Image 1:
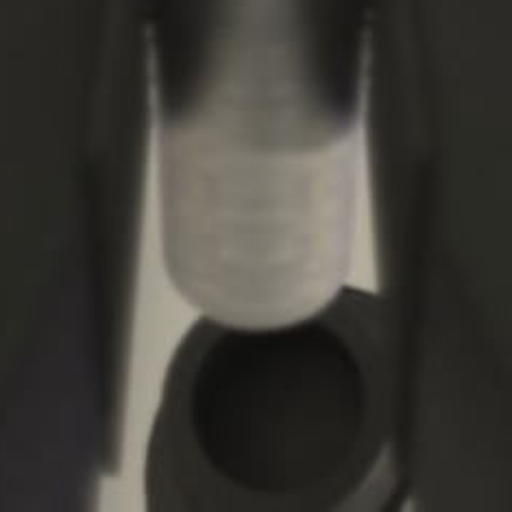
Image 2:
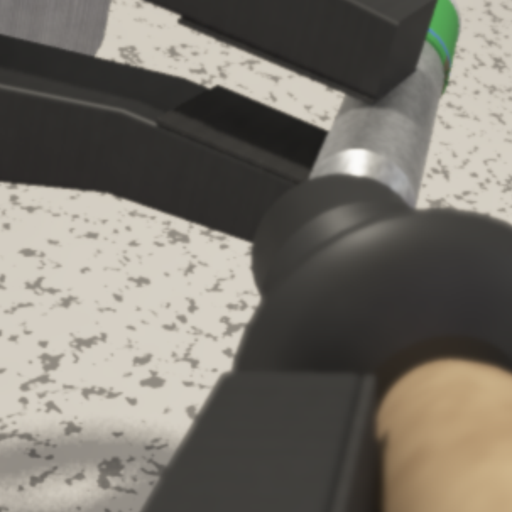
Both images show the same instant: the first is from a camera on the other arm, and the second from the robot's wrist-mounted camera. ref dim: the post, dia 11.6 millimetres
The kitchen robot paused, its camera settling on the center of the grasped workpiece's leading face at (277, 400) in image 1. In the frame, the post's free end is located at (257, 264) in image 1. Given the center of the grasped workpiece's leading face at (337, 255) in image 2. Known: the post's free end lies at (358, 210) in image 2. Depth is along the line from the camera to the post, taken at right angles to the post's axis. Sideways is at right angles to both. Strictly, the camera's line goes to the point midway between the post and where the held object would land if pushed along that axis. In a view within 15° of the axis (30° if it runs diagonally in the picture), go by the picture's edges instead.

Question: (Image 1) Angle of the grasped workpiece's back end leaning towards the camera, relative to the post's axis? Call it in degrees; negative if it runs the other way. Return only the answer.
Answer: -19.7
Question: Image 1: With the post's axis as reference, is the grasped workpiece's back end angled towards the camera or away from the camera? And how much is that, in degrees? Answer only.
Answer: 19.7 degrees away
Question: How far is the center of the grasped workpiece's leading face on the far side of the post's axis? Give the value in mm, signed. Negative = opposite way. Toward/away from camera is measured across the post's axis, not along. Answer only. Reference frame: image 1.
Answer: -0.5
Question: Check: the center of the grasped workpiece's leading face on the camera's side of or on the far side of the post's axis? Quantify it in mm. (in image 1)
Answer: 0.5 mm to the camera's side
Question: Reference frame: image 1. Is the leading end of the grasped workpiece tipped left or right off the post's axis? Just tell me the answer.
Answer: Left
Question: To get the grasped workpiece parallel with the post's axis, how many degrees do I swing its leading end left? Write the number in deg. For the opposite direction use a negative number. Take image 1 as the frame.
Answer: -7.5
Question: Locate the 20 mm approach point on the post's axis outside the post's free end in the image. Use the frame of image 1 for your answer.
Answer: (256, 436)
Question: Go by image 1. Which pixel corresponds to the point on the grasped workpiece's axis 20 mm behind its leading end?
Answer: (309, 453)
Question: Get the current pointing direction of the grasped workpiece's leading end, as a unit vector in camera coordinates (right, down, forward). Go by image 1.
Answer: [-0.11, -0.49, -0.87]
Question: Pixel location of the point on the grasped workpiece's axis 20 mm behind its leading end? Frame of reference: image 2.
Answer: (395, 347)
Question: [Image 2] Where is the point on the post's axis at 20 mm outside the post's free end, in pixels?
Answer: (330, 294)
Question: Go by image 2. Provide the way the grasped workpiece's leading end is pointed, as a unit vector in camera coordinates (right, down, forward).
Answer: [-0.38, -0.45, 0.81]
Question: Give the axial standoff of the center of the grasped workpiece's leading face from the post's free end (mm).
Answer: 14.6
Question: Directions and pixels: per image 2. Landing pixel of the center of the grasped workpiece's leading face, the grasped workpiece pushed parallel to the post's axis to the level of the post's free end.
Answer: (357, 196)
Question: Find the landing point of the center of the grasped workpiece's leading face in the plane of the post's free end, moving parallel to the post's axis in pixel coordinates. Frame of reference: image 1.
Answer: (280, 271)
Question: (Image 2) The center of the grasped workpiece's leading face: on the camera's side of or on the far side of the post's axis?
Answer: Camera's side
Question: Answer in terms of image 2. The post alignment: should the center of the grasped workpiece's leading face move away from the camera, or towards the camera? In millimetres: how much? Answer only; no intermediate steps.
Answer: 1.4 mm away
